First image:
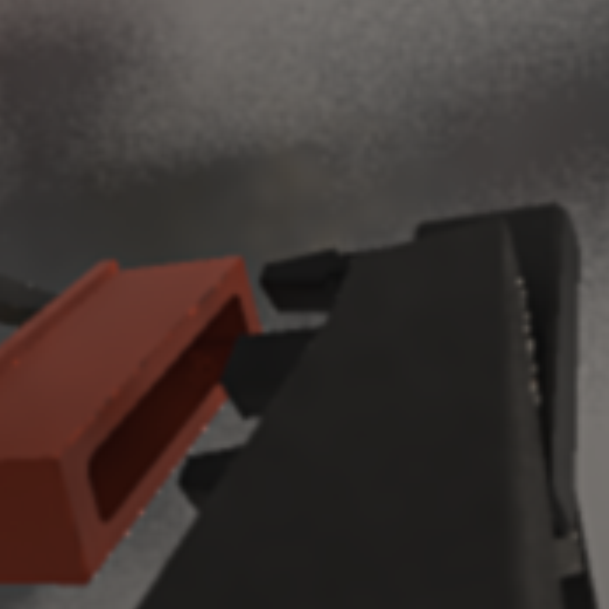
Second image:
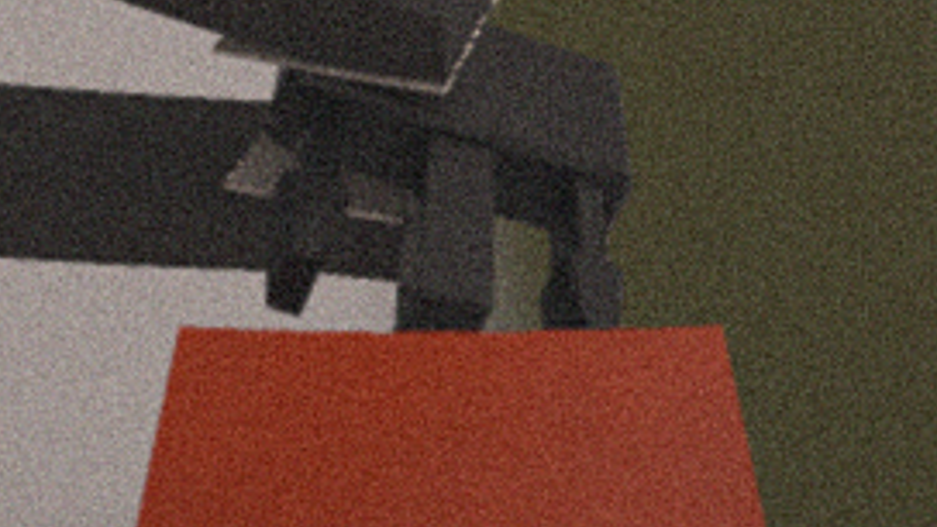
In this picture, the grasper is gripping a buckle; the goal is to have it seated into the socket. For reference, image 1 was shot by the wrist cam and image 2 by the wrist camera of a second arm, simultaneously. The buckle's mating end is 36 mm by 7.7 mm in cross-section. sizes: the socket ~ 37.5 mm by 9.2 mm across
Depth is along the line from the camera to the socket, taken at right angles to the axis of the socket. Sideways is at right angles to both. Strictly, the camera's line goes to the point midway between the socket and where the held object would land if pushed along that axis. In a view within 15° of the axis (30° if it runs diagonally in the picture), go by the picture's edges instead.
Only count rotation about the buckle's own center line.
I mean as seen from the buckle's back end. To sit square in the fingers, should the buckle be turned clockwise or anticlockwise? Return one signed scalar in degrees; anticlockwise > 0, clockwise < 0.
-21
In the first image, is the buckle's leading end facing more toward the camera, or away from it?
Away
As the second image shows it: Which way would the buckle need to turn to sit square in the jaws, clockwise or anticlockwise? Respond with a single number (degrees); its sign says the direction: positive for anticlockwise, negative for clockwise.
21
